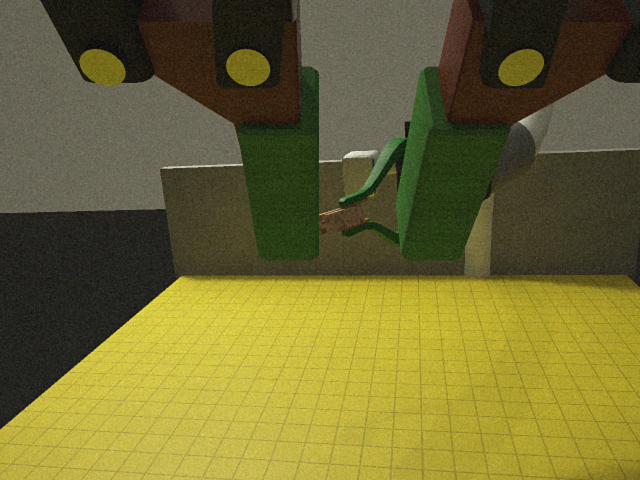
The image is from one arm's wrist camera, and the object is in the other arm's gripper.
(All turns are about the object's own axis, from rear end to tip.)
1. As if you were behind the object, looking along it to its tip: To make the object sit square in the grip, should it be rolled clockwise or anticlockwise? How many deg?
anticlockwise, 11°
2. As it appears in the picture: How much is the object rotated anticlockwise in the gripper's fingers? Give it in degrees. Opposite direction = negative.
11
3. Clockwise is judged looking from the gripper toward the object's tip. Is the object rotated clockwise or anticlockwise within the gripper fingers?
clockwise
